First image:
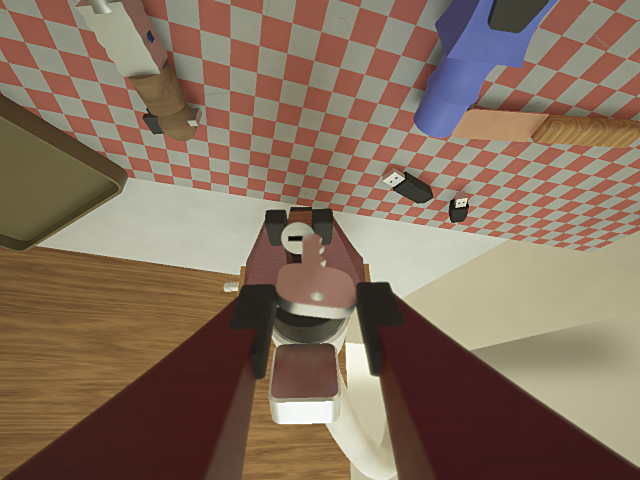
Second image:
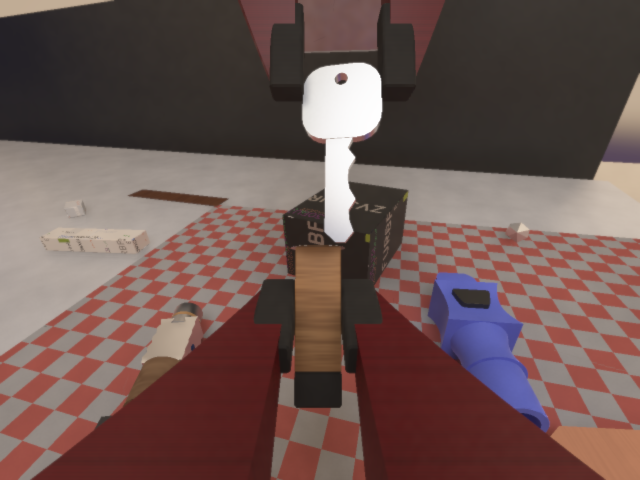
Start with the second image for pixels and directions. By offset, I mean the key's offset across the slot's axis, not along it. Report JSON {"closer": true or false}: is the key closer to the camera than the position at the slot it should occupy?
{"closer": false}
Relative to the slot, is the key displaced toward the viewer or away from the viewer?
Away from the viewer
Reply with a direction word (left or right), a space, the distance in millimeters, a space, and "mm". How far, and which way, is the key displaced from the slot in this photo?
right 6.2 mm
